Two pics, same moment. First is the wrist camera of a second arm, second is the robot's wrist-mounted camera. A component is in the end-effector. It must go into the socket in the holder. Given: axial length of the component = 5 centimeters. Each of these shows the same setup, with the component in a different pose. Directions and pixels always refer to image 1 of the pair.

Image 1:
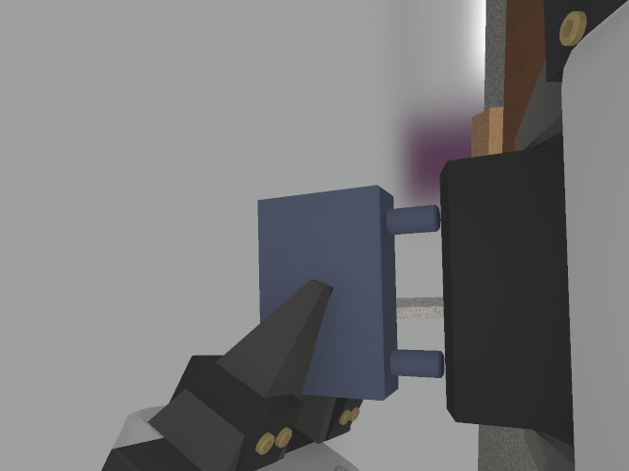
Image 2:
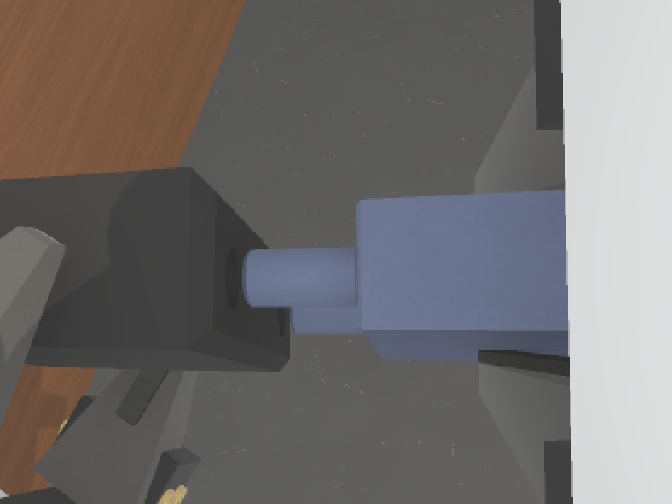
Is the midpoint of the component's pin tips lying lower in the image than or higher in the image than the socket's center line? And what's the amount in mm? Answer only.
Lower, 0.1 mm
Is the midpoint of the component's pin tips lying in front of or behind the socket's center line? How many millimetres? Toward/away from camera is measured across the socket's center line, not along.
Behind, 0.1 mm
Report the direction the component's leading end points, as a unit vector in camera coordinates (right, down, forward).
[0.91, -0.03, -0.40]

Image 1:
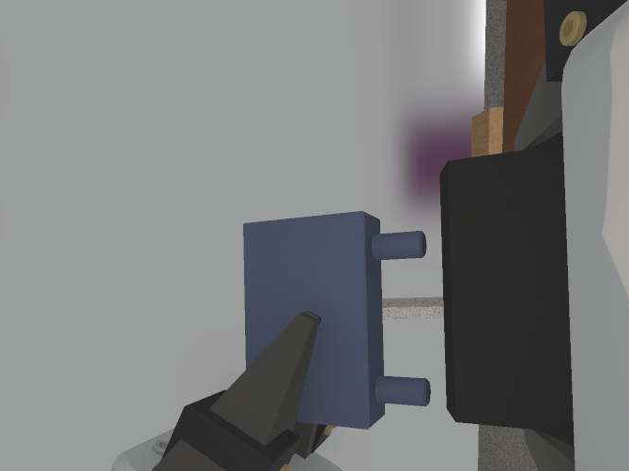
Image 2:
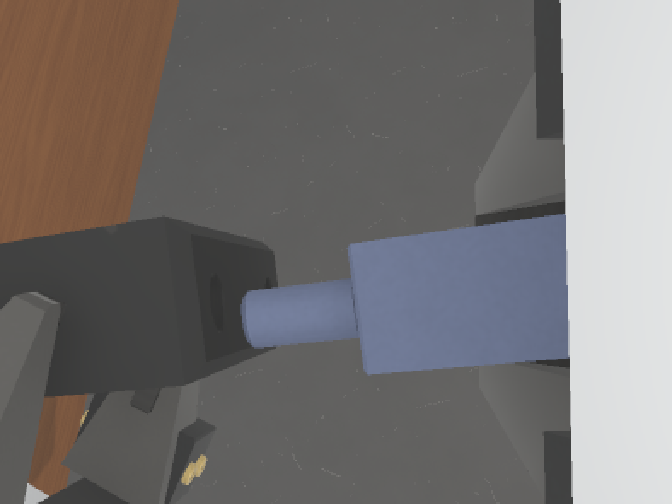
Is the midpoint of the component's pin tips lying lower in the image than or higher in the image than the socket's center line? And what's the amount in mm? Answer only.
Lower, 6.9 mm
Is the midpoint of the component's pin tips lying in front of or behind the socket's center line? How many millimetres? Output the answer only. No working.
In front, 2.3 mm
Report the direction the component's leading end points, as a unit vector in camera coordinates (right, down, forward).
[0.91, -0.03, -0.40]

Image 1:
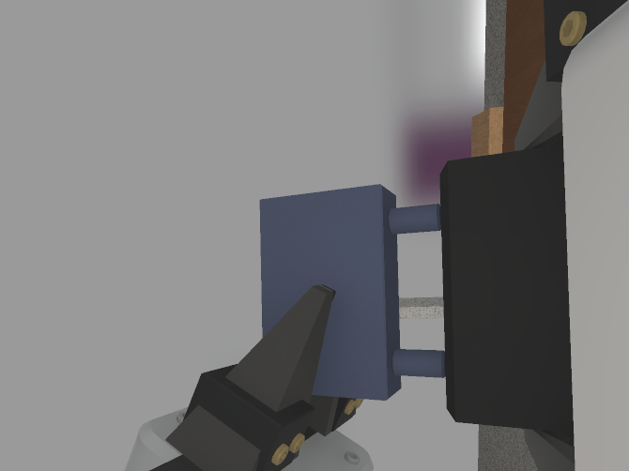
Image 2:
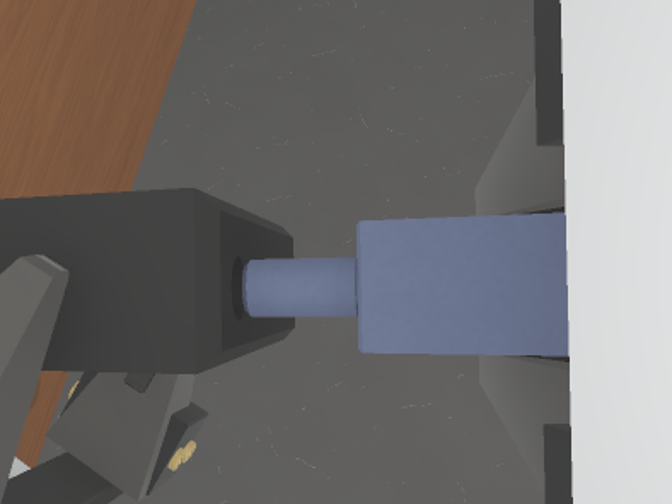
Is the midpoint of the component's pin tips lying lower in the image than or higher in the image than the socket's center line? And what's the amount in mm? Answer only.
0.0 mm
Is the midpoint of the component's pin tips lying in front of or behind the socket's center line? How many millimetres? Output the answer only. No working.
0.0 mm
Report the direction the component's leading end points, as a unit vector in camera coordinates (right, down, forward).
[0.91, -0.03, -0.40]
